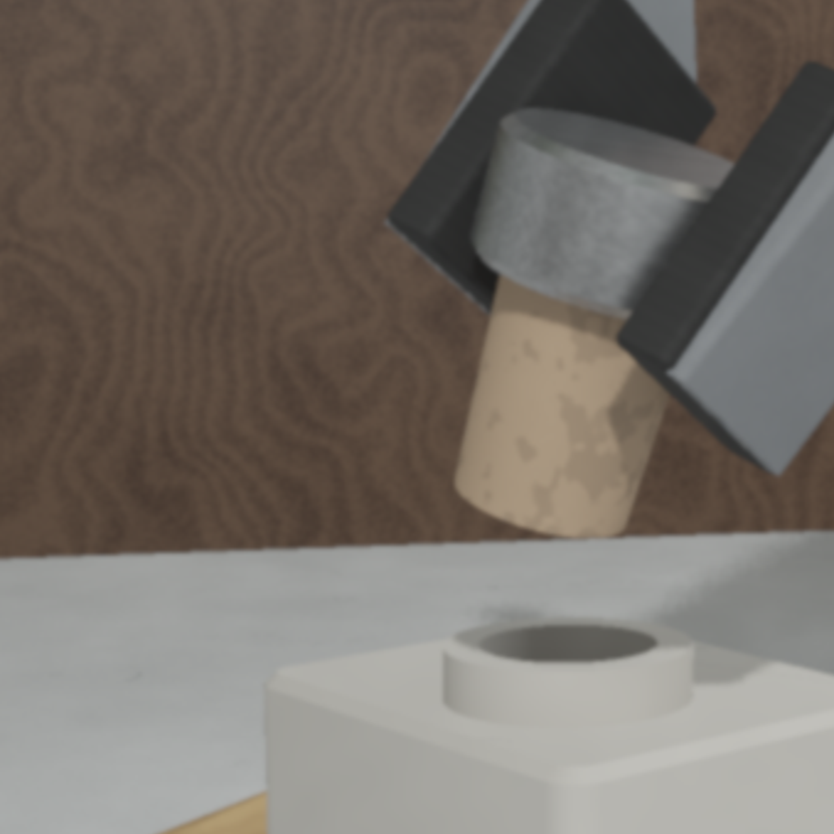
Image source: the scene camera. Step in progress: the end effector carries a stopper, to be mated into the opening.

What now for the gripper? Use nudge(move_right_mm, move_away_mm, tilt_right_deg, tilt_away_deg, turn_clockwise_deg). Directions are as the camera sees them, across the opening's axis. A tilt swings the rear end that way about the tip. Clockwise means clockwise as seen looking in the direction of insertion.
nudge(2.6, 18.2, -15, 10, 0)
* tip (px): (540, 501)
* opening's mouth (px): (568, 643)
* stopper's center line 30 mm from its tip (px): (627, 189)
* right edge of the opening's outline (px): (657, 642)
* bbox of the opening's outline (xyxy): [478, 624, 657, 663]
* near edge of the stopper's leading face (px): (536, 530)
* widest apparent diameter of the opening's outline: 179 px
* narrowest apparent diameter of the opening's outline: 39 px
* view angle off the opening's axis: 77°
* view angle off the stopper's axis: 72°
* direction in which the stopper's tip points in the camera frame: [-0.29, 0.92, 0.28]
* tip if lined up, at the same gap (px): (567, 472)
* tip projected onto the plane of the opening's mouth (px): (541, 686)
